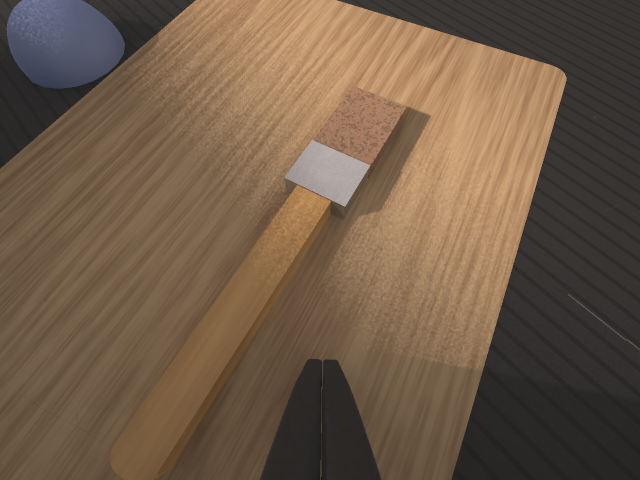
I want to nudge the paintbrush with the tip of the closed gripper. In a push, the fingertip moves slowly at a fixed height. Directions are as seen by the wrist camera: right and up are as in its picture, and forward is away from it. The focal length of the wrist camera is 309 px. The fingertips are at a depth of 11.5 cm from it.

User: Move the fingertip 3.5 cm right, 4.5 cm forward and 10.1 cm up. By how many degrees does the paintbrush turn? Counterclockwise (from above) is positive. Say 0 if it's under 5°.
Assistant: 0
